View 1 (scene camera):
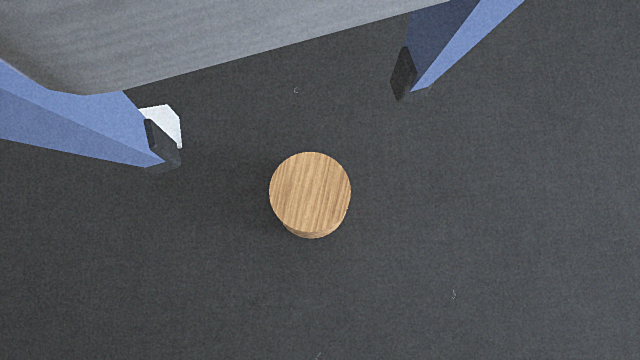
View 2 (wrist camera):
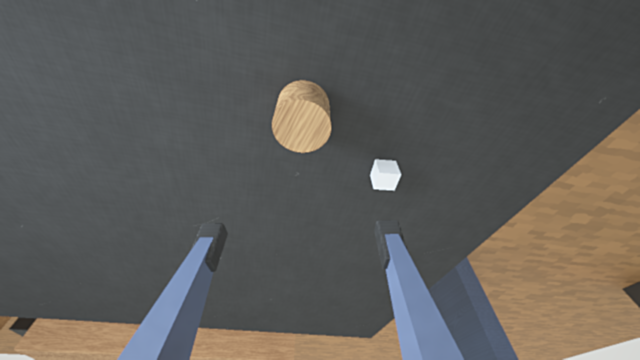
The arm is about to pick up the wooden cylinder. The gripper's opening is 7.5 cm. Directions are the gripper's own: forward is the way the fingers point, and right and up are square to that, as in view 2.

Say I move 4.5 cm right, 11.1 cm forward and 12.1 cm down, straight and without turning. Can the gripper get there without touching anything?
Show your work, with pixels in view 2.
Path of the gripper's tip: (300, 227) to (351, 212)
Height above the table: 12.2 cm to 1.1 cm
Nothing is in the way.
Answer: Yes

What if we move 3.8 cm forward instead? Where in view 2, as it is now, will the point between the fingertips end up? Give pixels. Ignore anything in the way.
(303, 177)

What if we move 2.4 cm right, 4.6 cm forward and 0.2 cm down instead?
(341, 171)
